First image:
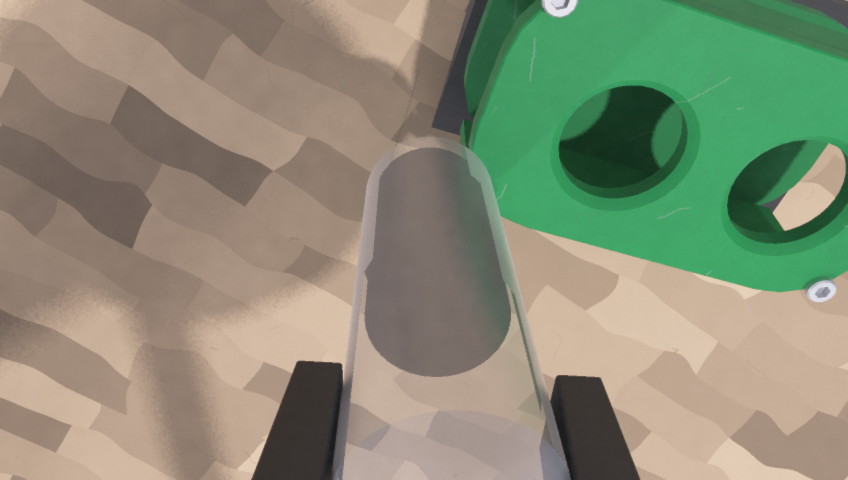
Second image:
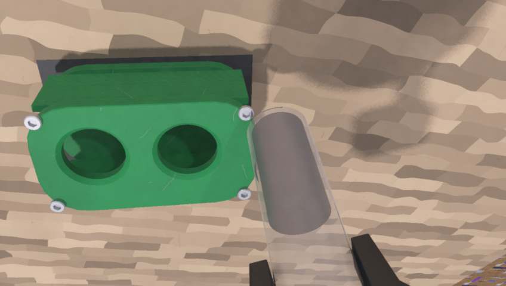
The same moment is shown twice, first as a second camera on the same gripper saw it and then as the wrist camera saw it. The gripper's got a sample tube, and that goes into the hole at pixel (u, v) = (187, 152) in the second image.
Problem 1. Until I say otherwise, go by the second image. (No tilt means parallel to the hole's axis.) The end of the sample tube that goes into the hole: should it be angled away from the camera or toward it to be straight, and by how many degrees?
Away from the camera, 8°
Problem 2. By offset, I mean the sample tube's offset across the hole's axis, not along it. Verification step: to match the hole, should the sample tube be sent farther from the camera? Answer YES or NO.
YES
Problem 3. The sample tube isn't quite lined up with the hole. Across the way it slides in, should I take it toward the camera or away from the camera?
away
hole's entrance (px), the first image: [624, 149]
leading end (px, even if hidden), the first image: [429, 194]
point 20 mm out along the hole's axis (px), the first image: [646, 201]
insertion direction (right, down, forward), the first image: [0.02, -0.58, 0.81]
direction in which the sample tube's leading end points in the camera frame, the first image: [-0.02, -0.46, 0.89]
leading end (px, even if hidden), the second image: [277, 129]
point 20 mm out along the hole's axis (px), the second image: [188, 181]
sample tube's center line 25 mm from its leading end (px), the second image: [288, 173]
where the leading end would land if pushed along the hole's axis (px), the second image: [272, 116]
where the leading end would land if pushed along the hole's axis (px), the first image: [429, 168]
